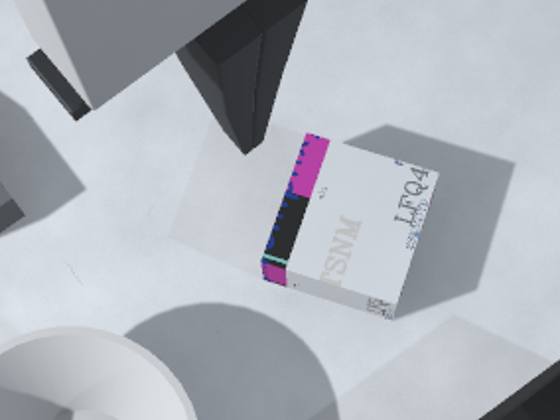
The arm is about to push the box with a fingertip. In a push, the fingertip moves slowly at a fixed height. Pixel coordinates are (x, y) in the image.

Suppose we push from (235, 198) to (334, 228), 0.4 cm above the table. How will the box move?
It slides along with almost no turn.
